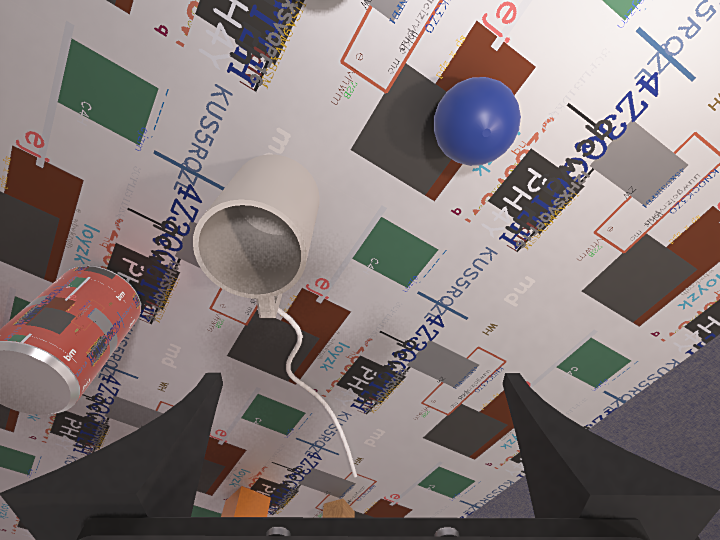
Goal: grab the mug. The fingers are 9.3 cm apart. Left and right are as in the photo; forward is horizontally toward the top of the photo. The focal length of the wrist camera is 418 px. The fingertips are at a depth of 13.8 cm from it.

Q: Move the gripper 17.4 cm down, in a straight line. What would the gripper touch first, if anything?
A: The mug

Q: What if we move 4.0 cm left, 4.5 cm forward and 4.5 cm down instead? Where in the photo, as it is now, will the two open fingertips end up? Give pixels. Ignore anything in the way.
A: (126, 197) and (380, 197)

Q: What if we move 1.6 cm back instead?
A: (230, 411) and (495, 411)
